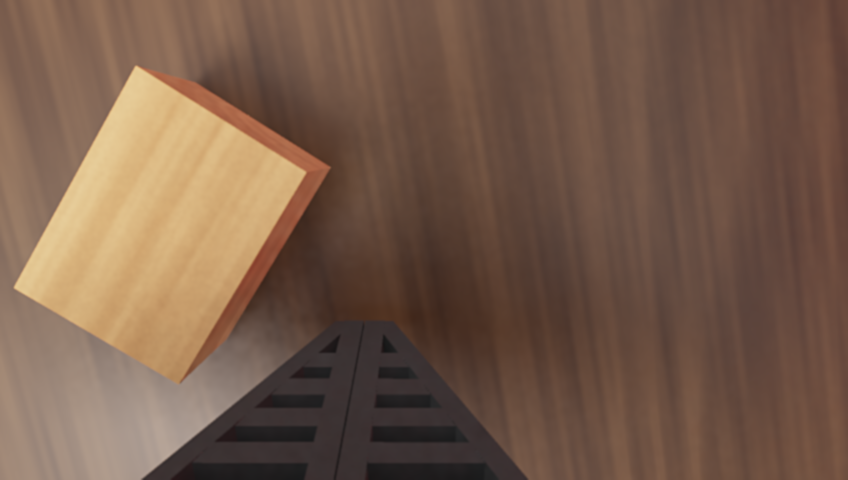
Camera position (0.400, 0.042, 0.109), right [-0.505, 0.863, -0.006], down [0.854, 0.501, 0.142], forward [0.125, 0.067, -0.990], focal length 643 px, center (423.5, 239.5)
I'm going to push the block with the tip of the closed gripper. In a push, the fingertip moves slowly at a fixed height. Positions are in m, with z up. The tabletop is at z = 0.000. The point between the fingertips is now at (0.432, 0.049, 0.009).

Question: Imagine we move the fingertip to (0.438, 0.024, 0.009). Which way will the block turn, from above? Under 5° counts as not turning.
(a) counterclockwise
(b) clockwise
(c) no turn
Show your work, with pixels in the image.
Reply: The push goes from (365, 344) to (210, 301).
In the image, it goes mostly left.
The center of mass is at (187, 221). Projected to the push's height, it's at (192, 220).
The push's line passes below the center of mass.
Pushing left, below the center of mass, turns it clockwise.
Answer: b

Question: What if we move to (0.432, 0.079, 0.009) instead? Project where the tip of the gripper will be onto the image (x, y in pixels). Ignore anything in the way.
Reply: (521, 432)

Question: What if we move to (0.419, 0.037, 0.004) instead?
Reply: (343, 235)

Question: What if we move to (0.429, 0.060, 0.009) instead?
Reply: (436, 361)

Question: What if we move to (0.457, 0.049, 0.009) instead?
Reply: (290, 471)
